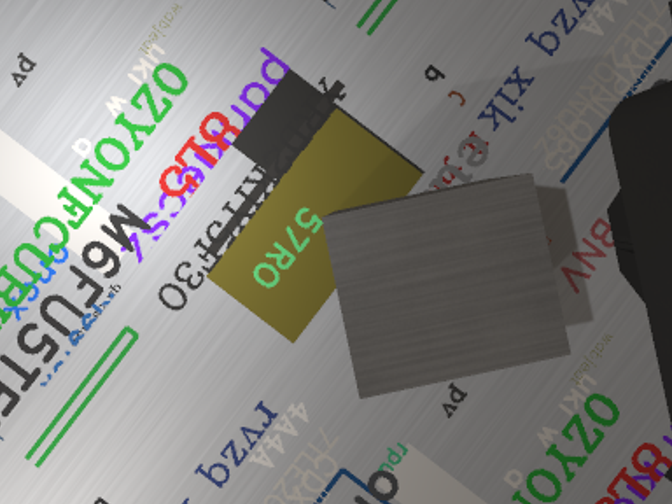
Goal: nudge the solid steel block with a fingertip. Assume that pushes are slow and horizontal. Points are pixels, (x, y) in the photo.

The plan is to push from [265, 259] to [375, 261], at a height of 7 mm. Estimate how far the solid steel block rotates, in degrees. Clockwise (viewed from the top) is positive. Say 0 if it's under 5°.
0
